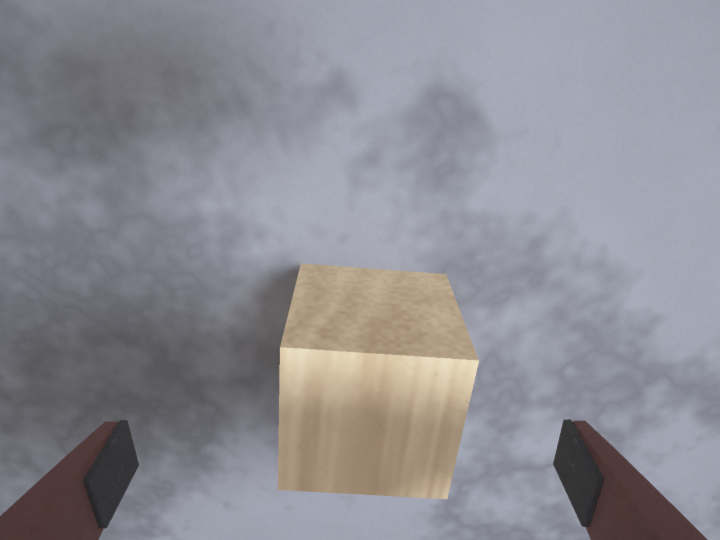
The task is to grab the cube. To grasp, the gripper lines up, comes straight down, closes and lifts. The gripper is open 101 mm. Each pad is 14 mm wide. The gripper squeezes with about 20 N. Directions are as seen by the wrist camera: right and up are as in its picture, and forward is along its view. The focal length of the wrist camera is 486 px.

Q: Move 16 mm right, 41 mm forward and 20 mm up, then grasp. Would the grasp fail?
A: No

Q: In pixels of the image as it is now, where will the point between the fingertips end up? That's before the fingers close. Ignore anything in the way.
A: (400, 335)

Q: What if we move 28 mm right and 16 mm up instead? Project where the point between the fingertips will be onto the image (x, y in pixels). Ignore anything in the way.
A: (465, 376)

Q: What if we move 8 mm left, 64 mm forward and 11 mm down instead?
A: (329, 411)

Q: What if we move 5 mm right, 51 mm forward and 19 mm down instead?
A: (364, 446)

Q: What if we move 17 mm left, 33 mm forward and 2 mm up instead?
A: (295, 397)

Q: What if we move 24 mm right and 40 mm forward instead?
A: (423, 397)
